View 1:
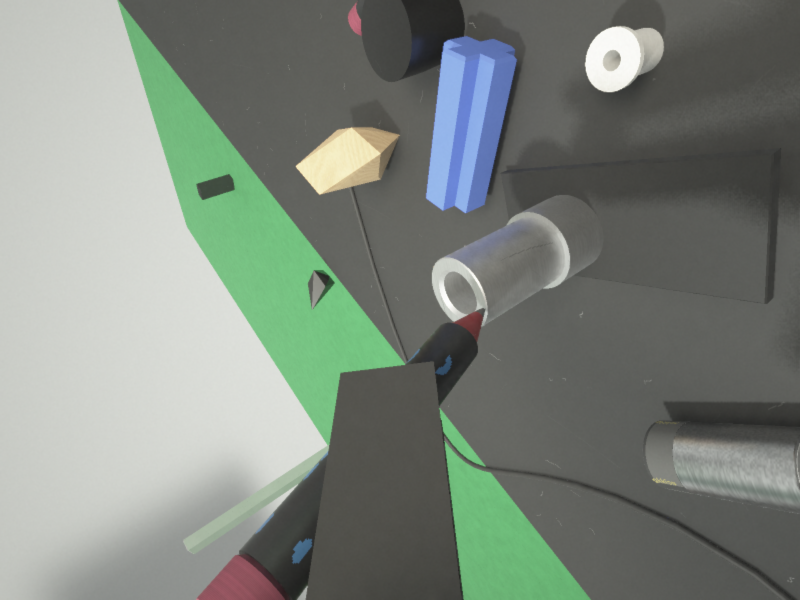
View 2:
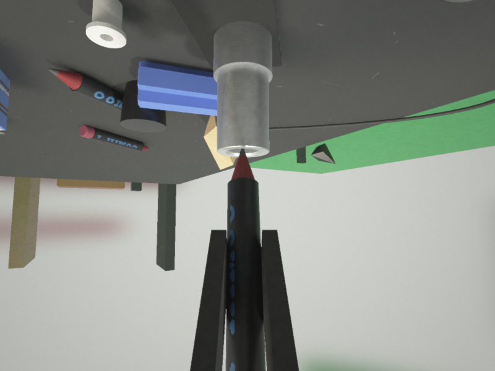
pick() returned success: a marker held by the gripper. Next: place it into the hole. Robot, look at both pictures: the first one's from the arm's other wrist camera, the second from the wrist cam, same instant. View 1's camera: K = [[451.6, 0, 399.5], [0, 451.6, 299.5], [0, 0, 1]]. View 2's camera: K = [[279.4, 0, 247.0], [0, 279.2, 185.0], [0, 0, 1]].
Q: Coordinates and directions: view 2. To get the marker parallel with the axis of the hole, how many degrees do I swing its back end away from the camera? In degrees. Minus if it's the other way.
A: 19
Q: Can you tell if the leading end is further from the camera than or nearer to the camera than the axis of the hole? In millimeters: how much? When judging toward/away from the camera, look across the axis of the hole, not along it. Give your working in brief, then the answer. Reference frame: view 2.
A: View 2: leading end at (242, 149), hole at (243, 152)
View 1: leading end at (483, 309), hole at (457, 294)
Let g be the gap along the axis, d the offset away from view 2's camera, and s the offset to the right in view 2
s ≈ -0.3 mm
In view 2 it looks -1.6 mm out along the axis: 0.98 g + 0.21 d = -1.6
In view 1 it looks 8.1 mm across the axis (down is positive): -0.63 d + 0.77 s = 8.1
Solving: g = 1.2 mm, d = -13.2 mm
=> nearer, 13.2 mm
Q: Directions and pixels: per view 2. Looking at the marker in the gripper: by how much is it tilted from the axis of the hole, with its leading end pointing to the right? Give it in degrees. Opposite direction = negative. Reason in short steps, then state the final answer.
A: Leading end at (242, 149)
50 mm back along its center line: (244, 257)
If it were straight, that would be at (242, 257)
The difference has a component of 1.4 px to the right
At about 2.36 px/mm, that's 1.4 / 2.36 = 0.6 mm
Its back end leans asin(0.6 / 50) = 1° that way, so its leading end points to the left
=> -1
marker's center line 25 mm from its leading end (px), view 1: (445, 356)
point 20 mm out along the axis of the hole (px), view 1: (411, 320)
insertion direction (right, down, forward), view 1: [0.79, -0.42, 0.46]
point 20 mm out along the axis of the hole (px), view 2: (243, 191)
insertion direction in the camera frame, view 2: [0.00, -1.00, 0.09]
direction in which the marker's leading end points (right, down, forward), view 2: [-0.02, -0.91, 0.41]
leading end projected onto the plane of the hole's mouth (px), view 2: (242, 146)
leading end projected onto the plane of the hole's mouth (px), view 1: (485, 307)
